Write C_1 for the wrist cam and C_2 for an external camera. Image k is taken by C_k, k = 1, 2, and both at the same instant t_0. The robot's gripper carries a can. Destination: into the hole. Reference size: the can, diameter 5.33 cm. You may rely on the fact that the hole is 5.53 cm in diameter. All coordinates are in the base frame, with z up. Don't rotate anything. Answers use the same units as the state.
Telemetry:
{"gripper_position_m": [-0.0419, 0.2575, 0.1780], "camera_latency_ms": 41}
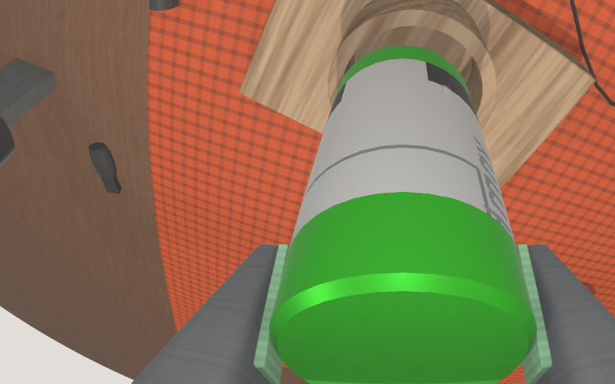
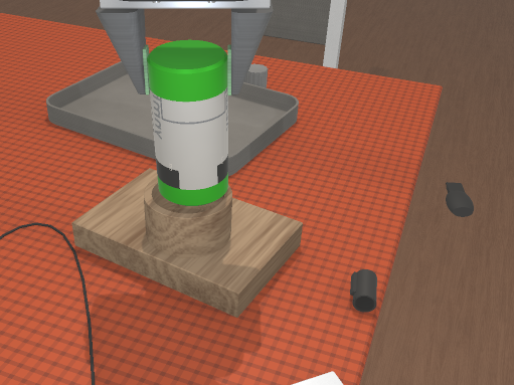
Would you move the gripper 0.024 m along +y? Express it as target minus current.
[0.0000, 0.0240, 0.0000]
